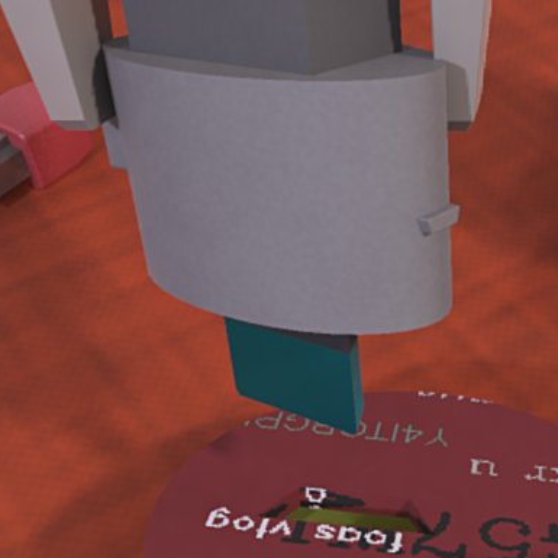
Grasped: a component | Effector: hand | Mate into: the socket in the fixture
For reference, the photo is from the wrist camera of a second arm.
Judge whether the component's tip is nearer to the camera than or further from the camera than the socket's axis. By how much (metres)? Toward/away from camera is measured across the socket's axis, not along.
0.000 m
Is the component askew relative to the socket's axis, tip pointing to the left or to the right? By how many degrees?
5° right
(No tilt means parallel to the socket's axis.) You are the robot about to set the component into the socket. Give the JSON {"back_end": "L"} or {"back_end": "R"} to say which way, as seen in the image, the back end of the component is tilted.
{"back_end": "L"}
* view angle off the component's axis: 63°
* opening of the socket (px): (350, 508)
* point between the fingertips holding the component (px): (272, 121)
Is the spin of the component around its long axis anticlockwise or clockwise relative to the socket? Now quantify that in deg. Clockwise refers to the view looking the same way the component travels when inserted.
30° clockwise
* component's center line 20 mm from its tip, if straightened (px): (303, 268)
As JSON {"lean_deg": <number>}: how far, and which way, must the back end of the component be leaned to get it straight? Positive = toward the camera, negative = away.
{"lean_deg": 4}
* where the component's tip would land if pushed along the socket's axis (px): (311, 511)
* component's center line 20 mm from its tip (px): (290, 264)
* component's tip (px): (308, 407)
